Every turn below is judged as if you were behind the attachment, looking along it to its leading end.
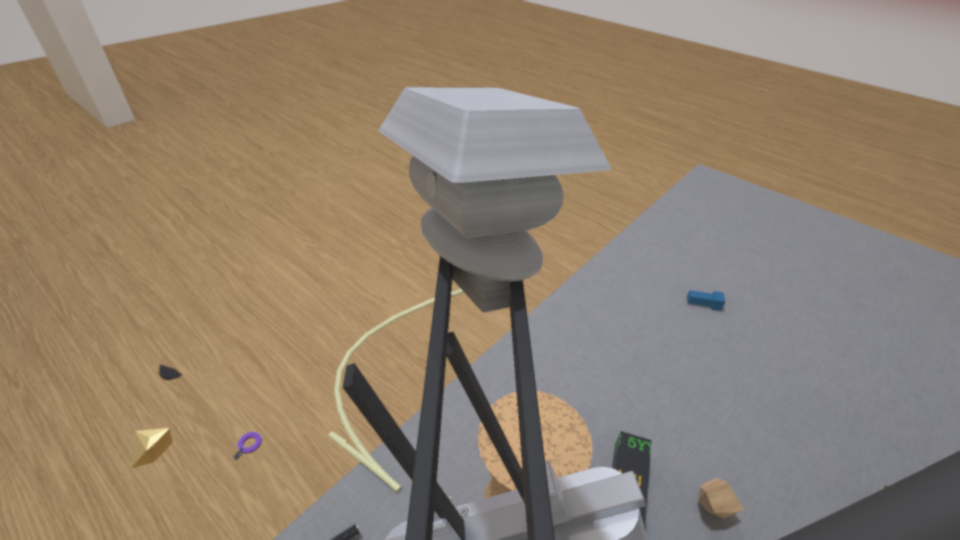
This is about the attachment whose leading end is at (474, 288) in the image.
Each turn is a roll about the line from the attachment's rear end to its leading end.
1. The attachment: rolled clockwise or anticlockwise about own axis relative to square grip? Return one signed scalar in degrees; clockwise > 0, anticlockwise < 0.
-26
